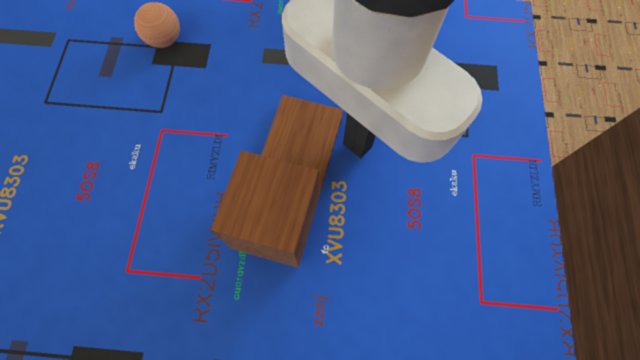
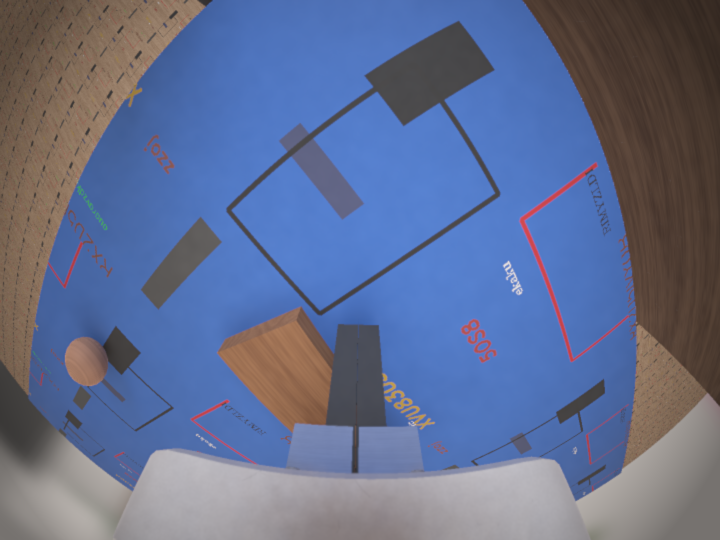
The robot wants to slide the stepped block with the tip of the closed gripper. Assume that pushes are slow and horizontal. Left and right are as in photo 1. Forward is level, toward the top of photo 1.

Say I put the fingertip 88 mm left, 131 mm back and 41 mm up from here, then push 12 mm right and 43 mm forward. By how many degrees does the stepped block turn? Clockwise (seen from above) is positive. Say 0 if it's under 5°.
0
